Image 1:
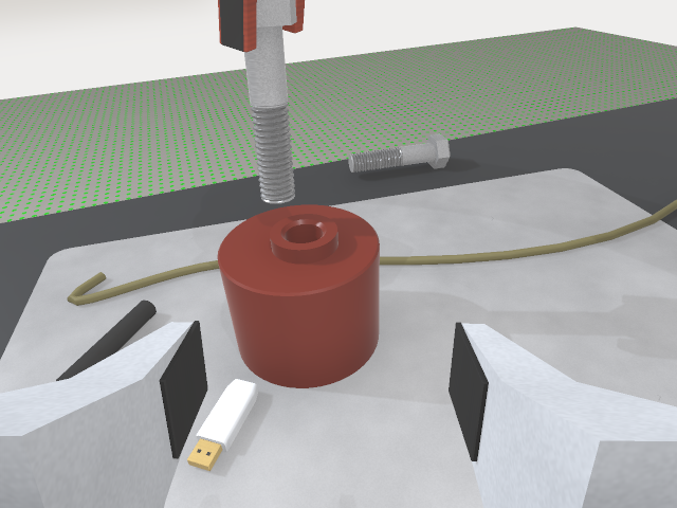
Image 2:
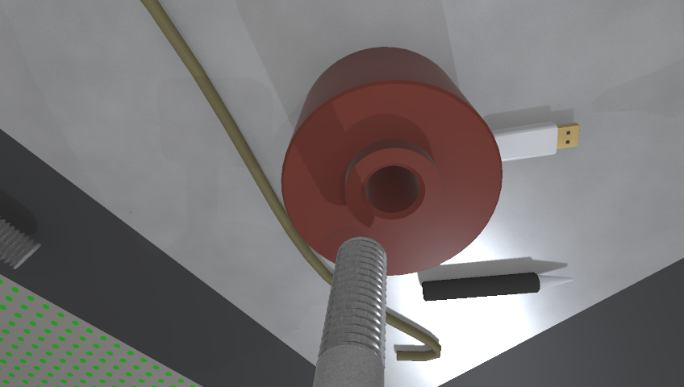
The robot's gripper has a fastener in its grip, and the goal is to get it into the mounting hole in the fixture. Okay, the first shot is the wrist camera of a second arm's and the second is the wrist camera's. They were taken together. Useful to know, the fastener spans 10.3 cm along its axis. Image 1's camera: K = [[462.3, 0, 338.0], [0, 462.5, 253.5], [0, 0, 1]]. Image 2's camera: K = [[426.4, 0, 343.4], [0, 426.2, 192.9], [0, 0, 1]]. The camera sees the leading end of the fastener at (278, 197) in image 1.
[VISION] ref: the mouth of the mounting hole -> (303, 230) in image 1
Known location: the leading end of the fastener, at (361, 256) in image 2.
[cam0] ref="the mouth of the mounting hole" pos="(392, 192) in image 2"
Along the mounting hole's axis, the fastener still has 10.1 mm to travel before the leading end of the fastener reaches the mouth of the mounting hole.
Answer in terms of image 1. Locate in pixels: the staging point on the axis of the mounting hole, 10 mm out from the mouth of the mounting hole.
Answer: (301, 214)
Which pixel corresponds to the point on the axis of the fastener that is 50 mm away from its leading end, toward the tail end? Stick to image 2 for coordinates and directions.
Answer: (351, 361)
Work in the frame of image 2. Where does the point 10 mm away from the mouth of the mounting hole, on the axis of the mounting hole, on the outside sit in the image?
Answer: (394, 205)
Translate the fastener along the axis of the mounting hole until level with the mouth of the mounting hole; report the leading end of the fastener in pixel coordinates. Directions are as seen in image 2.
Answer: (361, 241)
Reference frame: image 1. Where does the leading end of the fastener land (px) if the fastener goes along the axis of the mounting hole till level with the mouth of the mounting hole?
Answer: (280, 212)
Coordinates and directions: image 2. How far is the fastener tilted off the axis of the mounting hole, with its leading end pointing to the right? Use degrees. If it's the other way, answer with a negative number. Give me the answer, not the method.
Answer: 4
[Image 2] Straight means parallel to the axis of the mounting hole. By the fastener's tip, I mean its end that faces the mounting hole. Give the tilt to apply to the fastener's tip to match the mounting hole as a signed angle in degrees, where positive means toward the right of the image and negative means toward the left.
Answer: -4°
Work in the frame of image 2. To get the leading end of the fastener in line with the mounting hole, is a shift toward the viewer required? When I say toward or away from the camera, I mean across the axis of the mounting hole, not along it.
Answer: yes
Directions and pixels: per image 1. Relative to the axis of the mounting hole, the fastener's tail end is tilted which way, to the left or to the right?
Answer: right
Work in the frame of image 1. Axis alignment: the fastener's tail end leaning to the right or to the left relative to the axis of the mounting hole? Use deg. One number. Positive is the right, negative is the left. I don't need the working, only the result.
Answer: 2
